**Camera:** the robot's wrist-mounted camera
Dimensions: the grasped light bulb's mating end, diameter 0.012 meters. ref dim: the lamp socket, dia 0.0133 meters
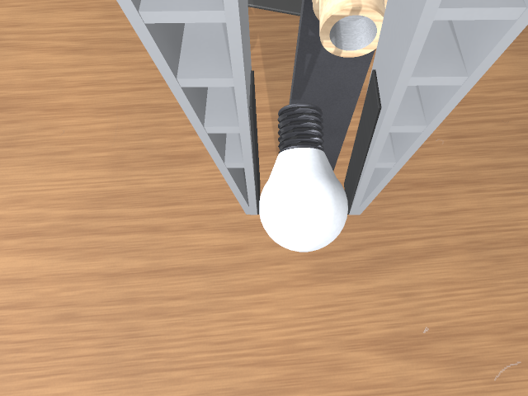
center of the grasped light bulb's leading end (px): (299, 111)
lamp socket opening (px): (353, 33)
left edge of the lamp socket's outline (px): (329, 35)
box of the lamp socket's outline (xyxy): [329, 15, 376, 50]
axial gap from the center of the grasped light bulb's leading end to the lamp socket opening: 2.69 cm
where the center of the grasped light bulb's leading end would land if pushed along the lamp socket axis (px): (300, 35)

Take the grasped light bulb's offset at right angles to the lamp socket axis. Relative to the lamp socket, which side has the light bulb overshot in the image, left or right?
Left

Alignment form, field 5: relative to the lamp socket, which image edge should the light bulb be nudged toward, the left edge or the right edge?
Right edge

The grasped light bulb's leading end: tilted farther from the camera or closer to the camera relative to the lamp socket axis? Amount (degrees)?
closer, 14 degrees

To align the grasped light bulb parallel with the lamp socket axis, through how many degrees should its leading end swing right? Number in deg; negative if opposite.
1

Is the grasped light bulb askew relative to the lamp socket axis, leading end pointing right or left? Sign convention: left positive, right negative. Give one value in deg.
1
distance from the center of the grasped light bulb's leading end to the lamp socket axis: 1.50 cm
